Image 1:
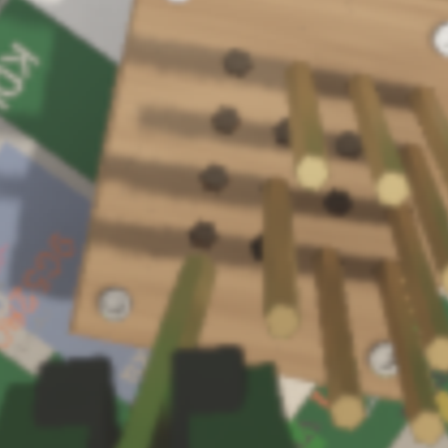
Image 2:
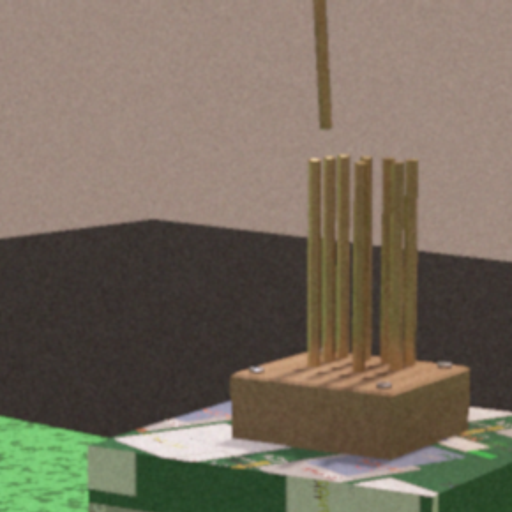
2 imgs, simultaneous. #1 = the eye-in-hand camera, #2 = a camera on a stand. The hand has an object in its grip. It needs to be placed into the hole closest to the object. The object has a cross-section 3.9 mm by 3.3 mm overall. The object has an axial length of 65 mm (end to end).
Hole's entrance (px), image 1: (226, 120)

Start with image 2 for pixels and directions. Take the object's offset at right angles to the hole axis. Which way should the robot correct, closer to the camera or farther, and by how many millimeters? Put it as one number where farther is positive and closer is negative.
+2 mm

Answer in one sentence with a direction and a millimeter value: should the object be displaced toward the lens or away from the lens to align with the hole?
It should be displaced 2 mm away from the lens.
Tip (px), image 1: (198, 272)
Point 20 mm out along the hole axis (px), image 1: (223, 150)
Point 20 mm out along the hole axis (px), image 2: (322, 304)

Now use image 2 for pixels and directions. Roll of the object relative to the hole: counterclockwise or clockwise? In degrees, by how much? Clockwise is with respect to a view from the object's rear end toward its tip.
Can't tell exactly from this view: somewhere between 4° counterclockwise and 38° counterclockwise. A closer look or another angle would help.
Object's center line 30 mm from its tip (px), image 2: (320, 21)
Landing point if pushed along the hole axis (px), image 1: (213, 132)

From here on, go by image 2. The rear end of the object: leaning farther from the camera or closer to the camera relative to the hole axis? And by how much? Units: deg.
Closer, 1°
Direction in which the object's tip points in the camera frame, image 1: [0.05, 0.01, 1.00]

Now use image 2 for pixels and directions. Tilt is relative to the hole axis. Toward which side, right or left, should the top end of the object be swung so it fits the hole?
right

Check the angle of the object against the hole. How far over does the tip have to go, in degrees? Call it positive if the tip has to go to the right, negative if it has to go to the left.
-3°
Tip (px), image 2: (326, 129)
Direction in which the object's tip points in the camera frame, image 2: [0.05, 0.97, 0.23]
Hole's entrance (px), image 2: (321, 373)
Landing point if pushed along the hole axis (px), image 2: (324, 374)
